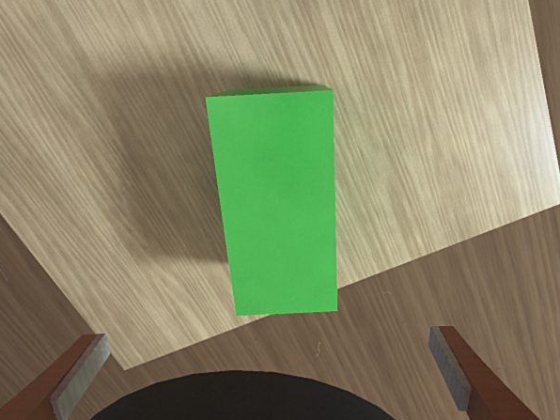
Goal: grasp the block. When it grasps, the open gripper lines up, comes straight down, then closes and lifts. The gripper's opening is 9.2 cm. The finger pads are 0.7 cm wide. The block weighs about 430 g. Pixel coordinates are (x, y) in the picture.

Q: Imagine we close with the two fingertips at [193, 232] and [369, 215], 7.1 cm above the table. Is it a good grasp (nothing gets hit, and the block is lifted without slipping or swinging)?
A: No
